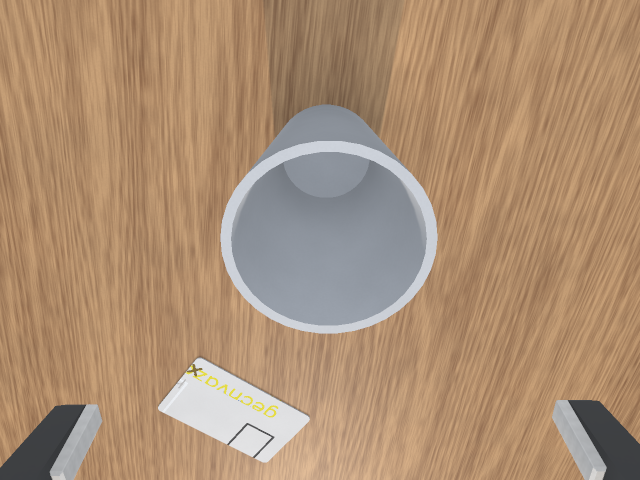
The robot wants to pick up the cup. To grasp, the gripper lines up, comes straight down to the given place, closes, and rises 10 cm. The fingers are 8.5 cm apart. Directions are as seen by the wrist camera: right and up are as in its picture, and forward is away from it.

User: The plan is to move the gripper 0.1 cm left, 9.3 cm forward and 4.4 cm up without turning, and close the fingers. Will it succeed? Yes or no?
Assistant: Yes

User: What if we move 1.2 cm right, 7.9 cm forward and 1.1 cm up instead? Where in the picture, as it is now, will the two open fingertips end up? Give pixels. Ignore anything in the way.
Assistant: [233, 301] and [482, 298]

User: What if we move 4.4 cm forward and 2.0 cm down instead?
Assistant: [168, 429] and [480, 427]
